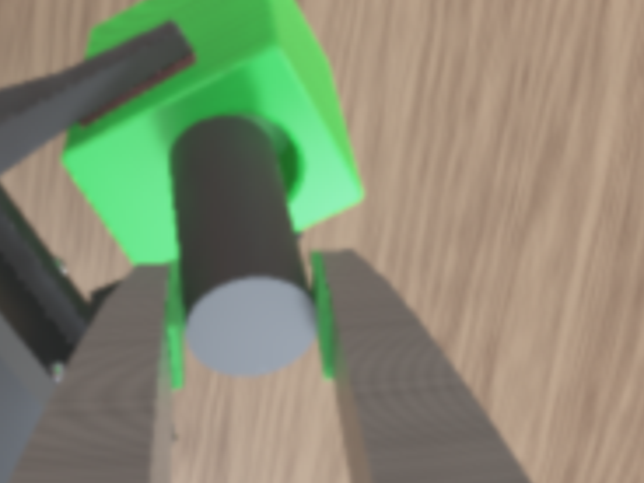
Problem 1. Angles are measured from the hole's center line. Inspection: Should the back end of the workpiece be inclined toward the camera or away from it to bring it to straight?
The back end should be inclined 6° toward the camera.
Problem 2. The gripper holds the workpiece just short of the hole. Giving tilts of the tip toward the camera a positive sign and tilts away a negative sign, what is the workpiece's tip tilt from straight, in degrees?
+6°
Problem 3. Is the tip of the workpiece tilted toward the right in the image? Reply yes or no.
no
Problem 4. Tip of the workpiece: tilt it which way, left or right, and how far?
4° to the right
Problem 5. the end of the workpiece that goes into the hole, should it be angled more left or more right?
right
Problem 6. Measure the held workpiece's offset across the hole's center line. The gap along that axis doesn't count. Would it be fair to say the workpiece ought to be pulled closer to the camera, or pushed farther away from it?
pushed
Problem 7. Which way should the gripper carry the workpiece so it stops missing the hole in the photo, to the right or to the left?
It should carry it to the right.
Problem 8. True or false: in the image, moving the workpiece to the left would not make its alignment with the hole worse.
False
